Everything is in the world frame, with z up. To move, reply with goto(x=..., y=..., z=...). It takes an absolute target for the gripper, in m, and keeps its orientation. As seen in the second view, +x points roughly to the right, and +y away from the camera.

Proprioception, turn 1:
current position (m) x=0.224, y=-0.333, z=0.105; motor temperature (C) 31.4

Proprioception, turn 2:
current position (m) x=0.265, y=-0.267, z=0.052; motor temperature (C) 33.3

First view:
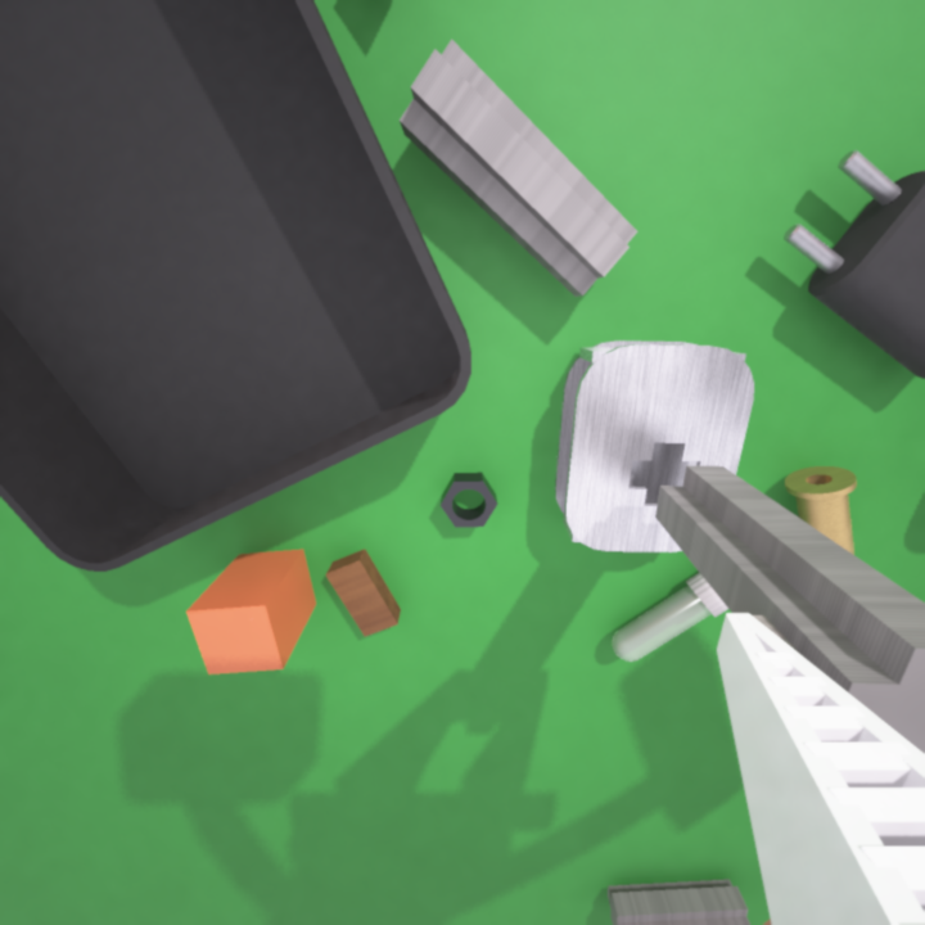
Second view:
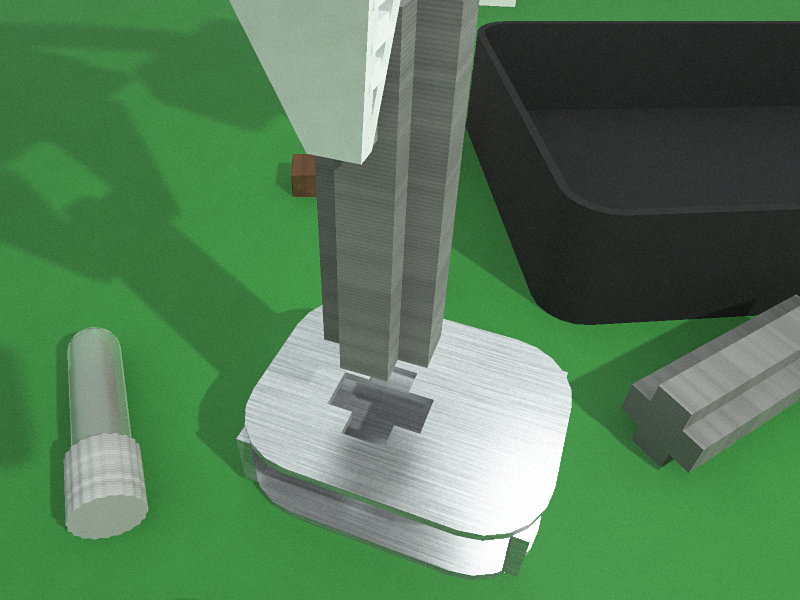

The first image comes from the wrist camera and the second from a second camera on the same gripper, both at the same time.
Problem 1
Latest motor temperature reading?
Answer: 33.3 C
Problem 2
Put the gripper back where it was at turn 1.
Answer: goto(x=0.224, y=-0.333, z=0.105)
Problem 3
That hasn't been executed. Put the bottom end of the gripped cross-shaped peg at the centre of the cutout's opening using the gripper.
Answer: goto(x=0.265, y=-0.267, z=0.033)
